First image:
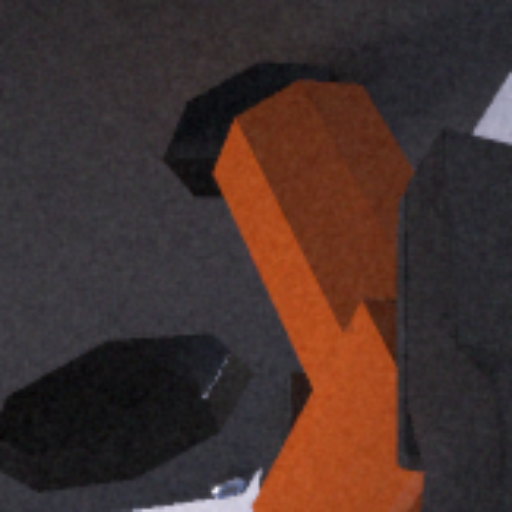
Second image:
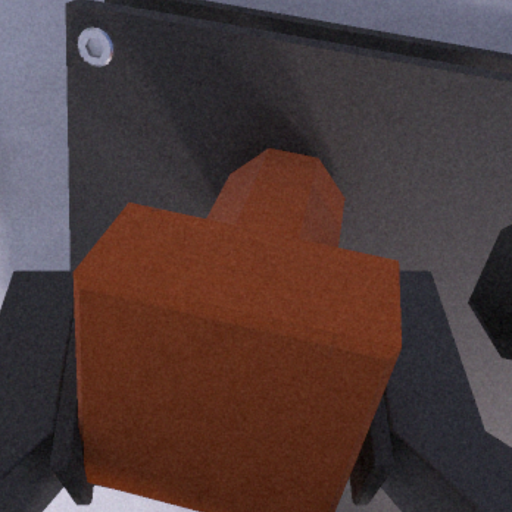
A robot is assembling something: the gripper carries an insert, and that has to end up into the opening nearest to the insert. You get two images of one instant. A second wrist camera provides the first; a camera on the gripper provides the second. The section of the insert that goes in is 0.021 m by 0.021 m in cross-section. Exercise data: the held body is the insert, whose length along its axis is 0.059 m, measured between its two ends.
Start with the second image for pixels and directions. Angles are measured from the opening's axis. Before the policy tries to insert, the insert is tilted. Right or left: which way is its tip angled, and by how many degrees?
Right, 4 degrees
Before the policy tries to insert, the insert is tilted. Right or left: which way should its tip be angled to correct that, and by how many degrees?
Left, 4 degrees
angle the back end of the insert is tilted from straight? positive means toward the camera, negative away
-2°
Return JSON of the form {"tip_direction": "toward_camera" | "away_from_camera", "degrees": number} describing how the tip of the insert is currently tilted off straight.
{"tip_direction": "toward_camera", "degrees": 2}
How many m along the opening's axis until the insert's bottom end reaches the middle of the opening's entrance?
0.0010 m
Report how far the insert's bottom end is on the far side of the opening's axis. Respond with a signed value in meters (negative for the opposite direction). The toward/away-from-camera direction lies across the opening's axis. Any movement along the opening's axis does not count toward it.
-0.0052
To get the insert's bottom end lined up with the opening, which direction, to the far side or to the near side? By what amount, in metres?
Far side, 0.0052 m
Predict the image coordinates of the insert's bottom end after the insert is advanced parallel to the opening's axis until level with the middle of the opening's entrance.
(283, 203)
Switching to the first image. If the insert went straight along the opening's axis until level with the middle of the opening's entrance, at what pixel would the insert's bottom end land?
(295, 138)
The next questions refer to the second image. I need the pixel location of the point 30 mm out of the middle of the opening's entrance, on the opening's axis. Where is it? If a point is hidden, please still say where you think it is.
(261, 314)
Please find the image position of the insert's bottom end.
(283, 205)
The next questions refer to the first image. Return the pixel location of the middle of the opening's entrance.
(260, 133)
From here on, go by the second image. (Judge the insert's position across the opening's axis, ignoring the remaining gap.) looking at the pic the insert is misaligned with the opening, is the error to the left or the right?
to the right
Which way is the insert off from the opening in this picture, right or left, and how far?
Right, 1.0 mm
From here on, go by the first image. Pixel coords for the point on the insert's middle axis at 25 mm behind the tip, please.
(375, 288)
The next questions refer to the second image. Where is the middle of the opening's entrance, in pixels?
(274, 228)
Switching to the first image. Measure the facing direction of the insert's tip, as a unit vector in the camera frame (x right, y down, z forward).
[-0.40, -0.71, 0.59]
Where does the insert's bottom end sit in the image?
(298, 144)
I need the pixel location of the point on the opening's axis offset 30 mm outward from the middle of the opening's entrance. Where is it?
(352, 325)
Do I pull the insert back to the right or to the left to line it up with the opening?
left
